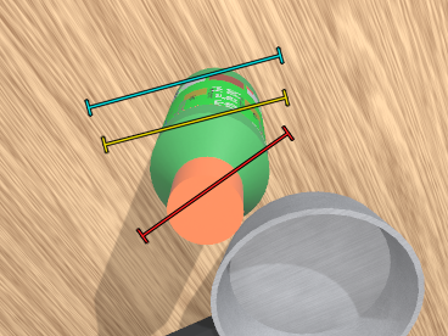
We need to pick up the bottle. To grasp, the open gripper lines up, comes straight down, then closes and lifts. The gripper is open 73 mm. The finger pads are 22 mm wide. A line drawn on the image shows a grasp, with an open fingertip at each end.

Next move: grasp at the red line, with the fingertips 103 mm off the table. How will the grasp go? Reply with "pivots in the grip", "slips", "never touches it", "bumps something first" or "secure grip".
secure grip
